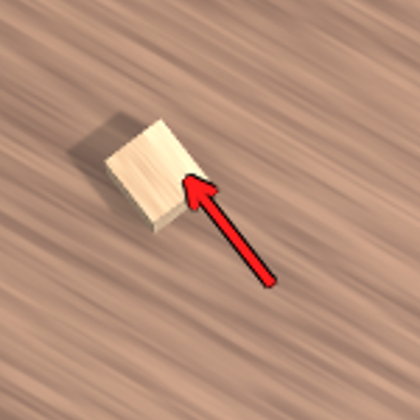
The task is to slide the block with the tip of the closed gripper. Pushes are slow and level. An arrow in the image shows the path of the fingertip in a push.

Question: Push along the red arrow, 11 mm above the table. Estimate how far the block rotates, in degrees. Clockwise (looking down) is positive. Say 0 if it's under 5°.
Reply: -22
